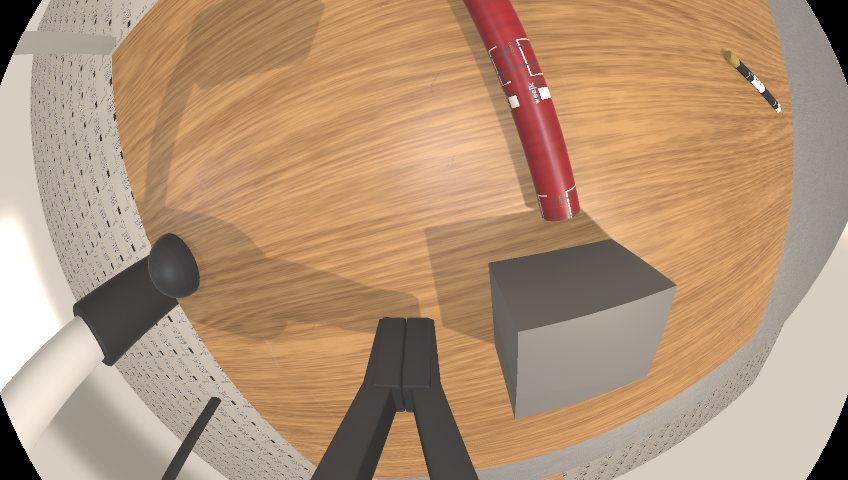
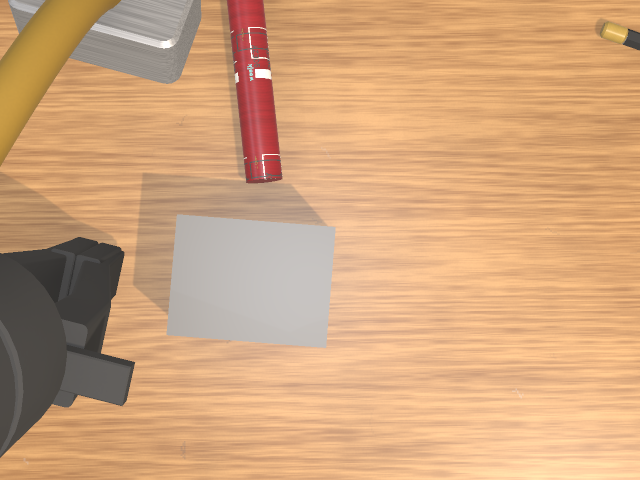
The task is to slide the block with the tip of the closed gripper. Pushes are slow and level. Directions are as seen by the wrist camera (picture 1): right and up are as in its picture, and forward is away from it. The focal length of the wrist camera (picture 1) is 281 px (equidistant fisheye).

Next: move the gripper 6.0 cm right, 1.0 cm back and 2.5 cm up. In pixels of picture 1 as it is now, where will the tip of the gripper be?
[550, 280]

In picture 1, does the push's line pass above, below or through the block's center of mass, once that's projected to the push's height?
Above it

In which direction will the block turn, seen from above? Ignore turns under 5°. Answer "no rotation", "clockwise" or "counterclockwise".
clockwise

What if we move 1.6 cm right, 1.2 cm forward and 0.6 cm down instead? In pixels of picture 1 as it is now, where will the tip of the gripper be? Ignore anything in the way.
[441, 336]

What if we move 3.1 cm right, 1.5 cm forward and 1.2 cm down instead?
[471, 346]
